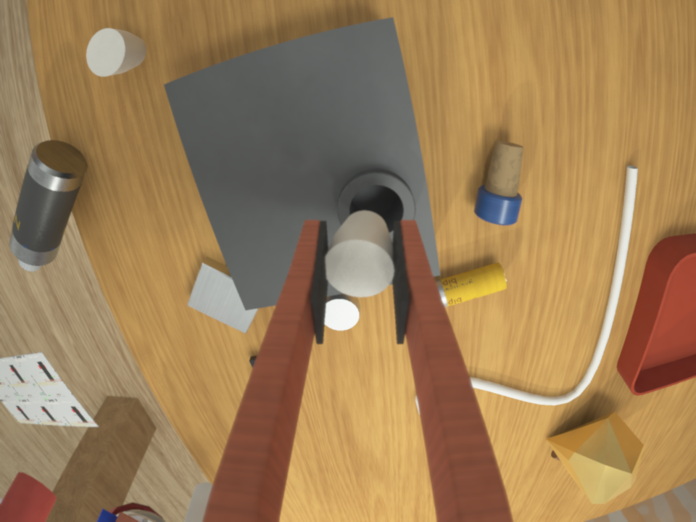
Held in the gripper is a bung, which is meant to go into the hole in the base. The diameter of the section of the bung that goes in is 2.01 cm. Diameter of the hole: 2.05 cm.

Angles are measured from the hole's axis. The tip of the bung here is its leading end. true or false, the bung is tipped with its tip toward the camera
true

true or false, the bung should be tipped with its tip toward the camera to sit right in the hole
false

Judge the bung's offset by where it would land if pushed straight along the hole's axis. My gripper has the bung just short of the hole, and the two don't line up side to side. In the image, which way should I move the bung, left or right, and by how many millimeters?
Right, 4.5 mm

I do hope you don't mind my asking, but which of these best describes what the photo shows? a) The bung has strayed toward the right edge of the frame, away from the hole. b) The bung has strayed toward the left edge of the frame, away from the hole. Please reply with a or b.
b

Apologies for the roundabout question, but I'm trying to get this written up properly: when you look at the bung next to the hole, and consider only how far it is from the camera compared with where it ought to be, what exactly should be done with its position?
Move it closer to the camera

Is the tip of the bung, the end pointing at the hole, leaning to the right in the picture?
Yes
